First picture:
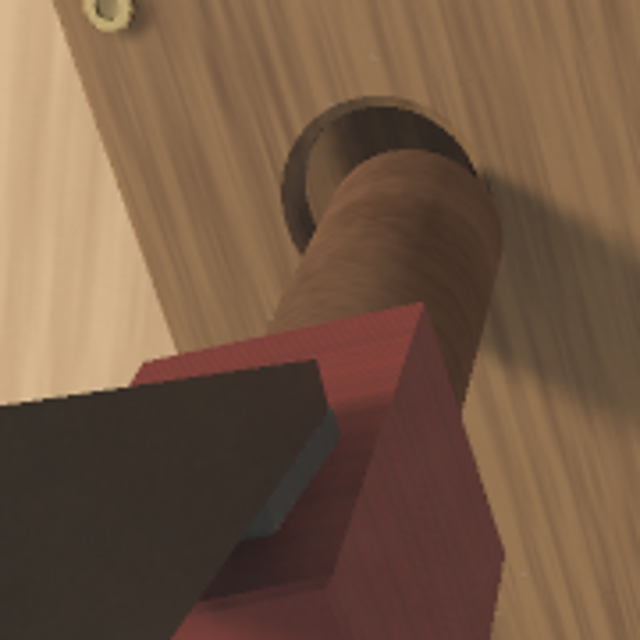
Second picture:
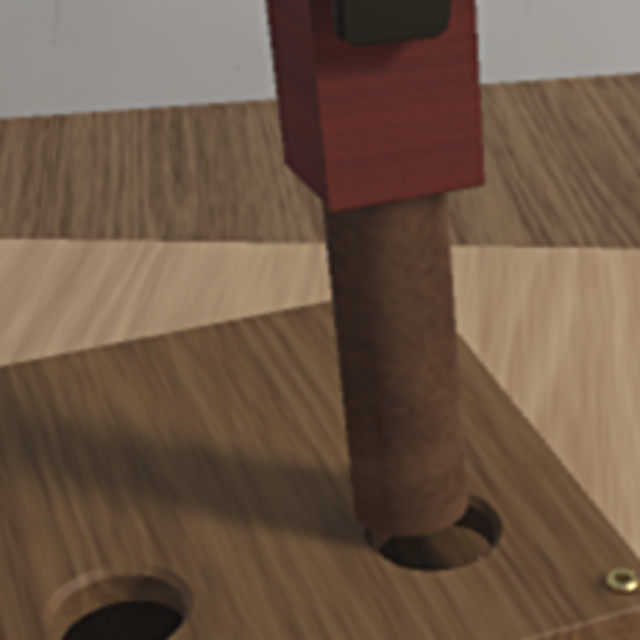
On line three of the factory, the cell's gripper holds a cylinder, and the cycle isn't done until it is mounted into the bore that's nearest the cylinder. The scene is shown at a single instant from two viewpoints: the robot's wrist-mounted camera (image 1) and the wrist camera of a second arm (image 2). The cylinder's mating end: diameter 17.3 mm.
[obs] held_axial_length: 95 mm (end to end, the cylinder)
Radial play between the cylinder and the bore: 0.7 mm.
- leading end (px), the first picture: (415, 235)
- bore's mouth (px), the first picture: (387, 203)
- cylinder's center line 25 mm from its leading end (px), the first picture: (380, 327)
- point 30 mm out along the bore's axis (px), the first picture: (329, 276)
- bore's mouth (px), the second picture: (433, 528)
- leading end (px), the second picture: (410, 506)
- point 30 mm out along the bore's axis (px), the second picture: (427, 359)
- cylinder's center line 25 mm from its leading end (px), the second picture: (398, 357)
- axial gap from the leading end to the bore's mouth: 2.8 mm
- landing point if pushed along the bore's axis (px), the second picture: (411, 520)
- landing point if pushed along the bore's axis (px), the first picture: (420, 229)
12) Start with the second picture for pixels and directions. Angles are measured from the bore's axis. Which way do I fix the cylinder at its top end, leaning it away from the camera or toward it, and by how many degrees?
Toward the camera, 6°
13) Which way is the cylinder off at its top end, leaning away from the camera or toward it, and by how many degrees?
Away from the camera, 6°
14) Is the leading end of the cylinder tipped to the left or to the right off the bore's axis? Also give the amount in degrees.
2 deg right
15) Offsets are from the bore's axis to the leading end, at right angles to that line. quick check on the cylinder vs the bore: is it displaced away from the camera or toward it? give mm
away from the camera, 2.2 mm
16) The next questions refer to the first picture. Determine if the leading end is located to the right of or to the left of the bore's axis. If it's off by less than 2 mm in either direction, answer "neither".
right
